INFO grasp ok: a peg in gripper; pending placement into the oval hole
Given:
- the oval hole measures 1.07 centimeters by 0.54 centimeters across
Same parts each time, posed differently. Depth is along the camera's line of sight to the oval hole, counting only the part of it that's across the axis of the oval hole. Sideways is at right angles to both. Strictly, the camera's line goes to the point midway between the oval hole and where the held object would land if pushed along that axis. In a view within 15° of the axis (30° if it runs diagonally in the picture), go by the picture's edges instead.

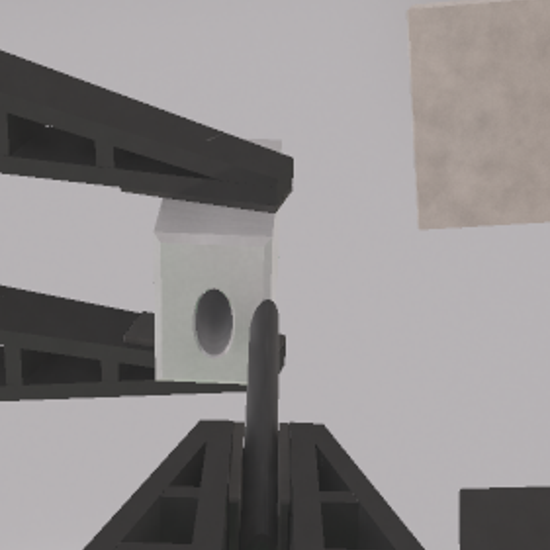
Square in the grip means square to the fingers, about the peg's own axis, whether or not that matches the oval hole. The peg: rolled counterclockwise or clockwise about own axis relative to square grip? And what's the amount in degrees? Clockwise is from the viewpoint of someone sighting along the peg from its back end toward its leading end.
Clockwise, 7°
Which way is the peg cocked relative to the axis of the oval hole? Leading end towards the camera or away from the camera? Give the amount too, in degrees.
0°
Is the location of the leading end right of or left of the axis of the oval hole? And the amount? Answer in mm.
Right, 7.2 mm
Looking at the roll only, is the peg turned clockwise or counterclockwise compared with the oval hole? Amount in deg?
Clockwise, 7°
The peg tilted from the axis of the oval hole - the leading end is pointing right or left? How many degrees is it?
Left, 2°
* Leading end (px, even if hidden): (264, 326)
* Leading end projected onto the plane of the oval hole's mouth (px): (264, 325)

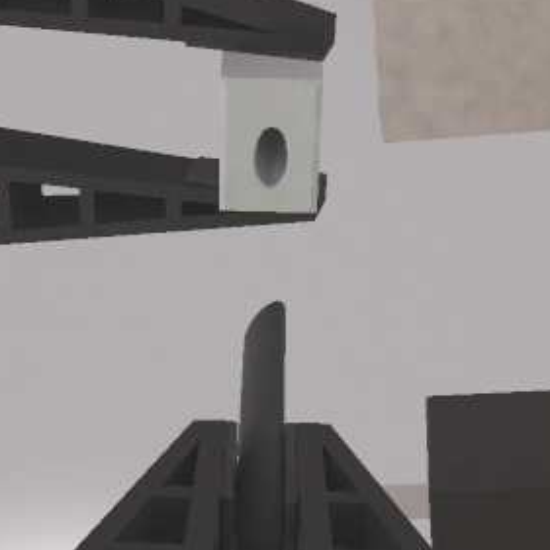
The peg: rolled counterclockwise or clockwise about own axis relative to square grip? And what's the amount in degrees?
Clockwise, 29°
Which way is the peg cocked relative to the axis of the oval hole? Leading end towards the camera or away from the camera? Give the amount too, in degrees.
Away, 3°
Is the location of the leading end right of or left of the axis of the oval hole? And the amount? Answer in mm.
Left, 0.4 mm
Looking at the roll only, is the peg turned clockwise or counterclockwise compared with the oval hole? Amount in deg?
Clockwise, 29°
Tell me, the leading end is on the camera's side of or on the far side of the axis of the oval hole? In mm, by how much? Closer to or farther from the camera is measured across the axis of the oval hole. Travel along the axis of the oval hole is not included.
Far side, 5.5 mm
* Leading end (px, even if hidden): (264, 324)
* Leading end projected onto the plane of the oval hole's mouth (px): (268, 188)

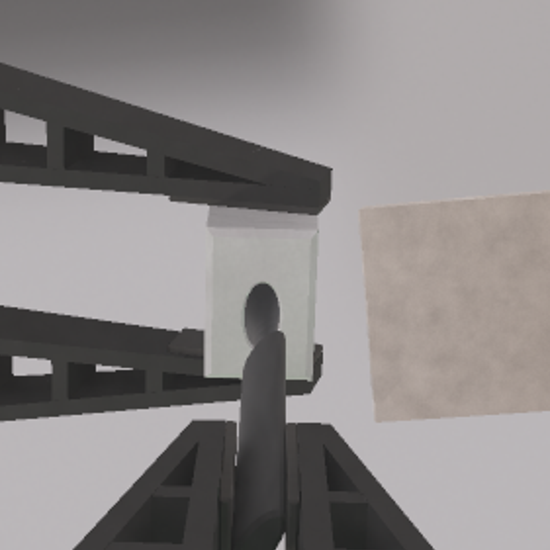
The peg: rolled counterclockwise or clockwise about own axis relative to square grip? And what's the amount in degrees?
Clockwise, 32°
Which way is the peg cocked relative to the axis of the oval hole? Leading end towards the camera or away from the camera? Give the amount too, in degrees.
0°
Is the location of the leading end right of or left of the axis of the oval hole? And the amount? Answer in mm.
Right, 0.5 mm
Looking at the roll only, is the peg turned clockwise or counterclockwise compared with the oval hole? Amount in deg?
Clockwise, 32°
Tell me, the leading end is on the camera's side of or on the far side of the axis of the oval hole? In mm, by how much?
Far side, 1.9 mm
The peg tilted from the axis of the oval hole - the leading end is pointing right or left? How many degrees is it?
0°
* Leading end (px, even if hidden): (263, 355)
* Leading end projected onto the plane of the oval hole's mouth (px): (264, 329)

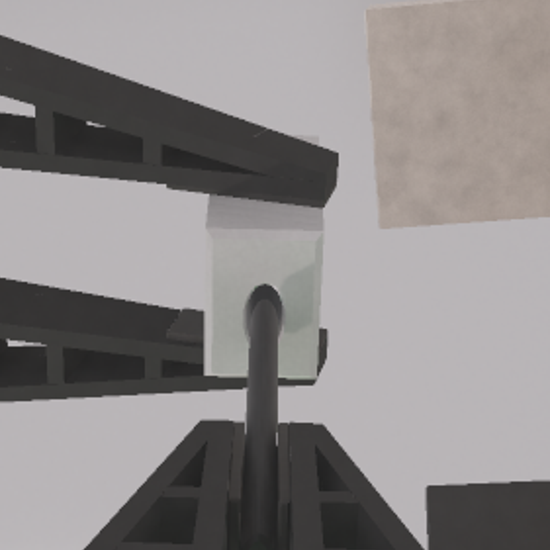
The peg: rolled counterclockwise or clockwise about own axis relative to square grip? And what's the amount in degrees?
0°
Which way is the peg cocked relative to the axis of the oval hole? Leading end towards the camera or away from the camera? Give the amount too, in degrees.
0°
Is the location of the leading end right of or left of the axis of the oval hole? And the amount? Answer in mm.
0.0 mm
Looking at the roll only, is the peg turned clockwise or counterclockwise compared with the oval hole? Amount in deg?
0°
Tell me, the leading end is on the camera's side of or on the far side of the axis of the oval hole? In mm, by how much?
0.0 mm
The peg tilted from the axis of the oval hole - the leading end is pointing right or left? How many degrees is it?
0°
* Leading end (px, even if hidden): (264, 326)
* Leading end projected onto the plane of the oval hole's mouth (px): (264, 318)

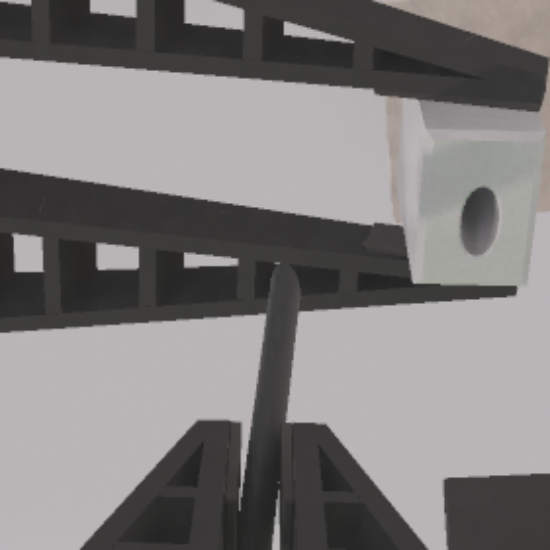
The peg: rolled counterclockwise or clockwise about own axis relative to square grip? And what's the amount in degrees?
Counterclockwise, 6°
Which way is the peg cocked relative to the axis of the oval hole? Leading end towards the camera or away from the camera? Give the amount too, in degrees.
Towards, 11°
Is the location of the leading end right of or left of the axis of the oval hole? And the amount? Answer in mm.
Left, 28.0 mm
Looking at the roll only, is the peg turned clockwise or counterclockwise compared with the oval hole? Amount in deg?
Counterclockwise, 6°
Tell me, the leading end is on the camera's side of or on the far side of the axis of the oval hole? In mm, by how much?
Far side, 1.0 mm
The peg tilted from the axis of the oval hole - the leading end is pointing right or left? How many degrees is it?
Right, 6°
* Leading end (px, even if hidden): (285, 287)
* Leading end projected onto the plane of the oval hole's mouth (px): (285, 257)

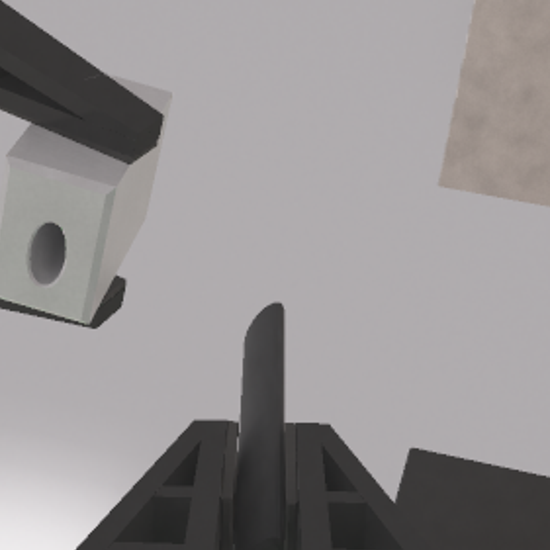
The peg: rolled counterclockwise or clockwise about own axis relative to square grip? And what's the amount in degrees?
Clockwise, 28°
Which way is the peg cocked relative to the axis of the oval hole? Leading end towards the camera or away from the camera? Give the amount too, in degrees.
Away, 6°
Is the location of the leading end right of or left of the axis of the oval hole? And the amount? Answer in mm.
Right, 32.8 mm
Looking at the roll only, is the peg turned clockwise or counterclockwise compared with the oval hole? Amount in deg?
Clockwise, 15°
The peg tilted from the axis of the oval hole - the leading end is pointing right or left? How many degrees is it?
Left, 7°
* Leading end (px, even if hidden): (264, 326)
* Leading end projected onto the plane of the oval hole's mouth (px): (270, 307)

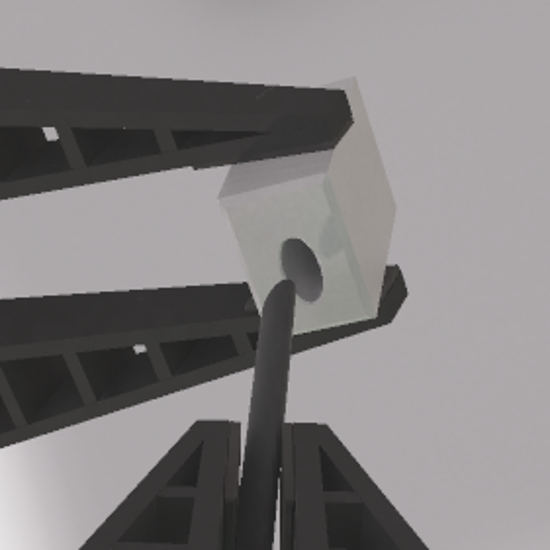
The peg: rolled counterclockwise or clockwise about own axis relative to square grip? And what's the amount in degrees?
Clockwise, 18°
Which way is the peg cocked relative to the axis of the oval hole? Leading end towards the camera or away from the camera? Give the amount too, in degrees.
Towards, 3°
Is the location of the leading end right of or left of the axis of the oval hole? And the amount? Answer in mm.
Left, 1.9 mm
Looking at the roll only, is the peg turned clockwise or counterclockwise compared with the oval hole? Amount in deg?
Clockwise, 38°
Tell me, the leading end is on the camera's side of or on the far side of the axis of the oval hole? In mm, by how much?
Far side, 2.1 mm
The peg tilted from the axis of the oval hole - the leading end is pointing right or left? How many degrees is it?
Left, 6°
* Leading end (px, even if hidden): (278, 303)
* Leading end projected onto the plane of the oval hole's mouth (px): (285, 279)

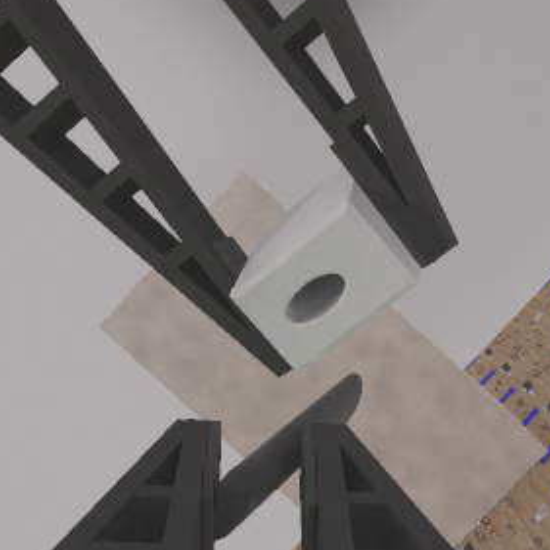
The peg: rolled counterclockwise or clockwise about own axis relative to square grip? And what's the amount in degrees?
Clockwise, 23°
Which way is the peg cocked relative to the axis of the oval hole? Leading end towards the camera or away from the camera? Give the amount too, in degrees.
Away, 8°
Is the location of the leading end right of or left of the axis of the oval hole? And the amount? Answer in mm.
Right, 8.2 mm
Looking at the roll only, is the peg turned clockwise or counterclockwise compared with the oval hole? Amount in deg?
Counterclockwise, 26°
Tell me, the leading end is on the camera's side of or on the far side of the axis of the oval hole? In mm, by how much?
Far side, 8.3 mm
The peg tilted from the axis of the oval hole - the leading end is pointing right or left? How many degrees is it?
Right, 10°
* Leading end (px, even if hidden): (344, 401)
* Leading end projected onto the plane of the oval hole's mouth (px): (353, 363)
